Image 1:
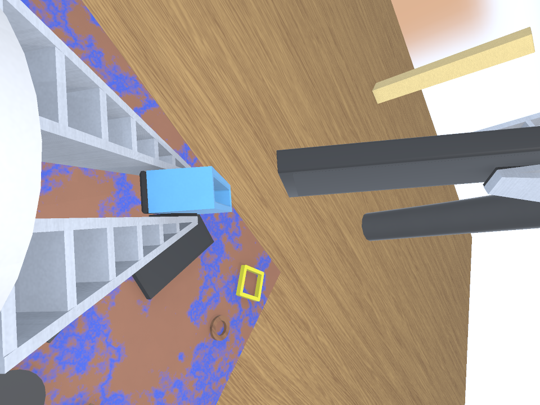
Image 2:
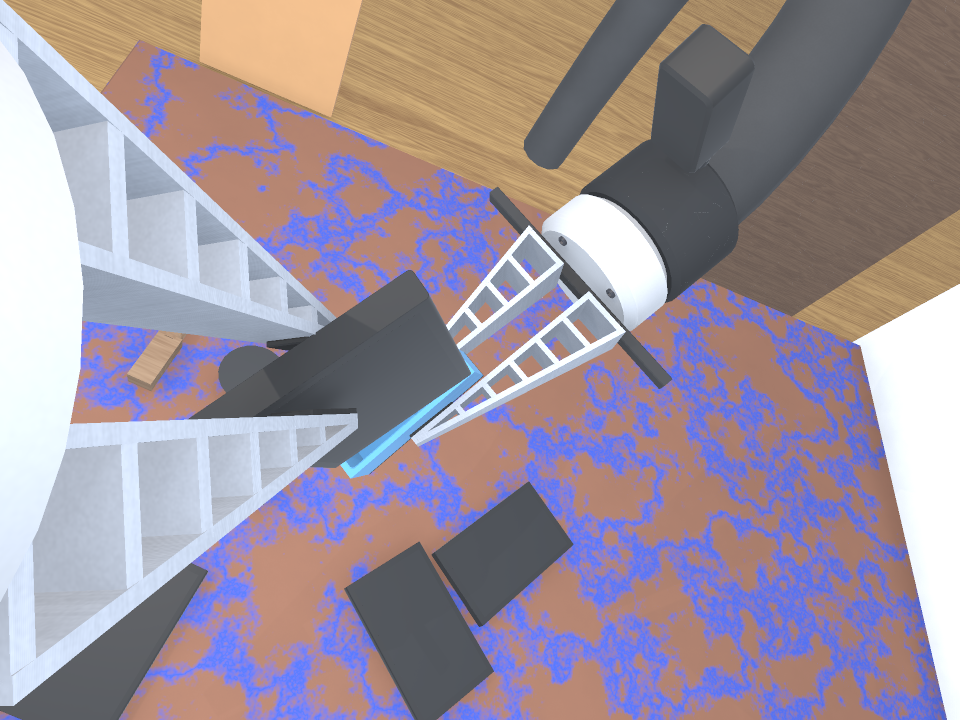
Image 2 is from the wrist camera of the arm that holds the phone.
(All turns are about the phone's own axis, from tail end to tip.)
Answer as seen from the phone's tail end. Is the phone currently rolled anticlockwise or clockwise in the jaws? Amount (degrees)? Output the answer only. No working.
30° anticlockwise

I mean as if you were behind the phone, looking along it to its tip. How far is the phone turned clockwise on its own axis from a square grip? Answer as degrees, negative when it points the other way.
-30

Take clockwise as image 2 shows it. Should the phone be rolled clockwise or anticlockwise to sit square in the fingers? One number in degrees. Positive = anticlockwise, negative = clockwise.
-30

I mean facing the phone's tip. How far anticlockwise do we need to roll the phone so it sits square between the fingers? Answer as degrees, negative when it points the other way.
30
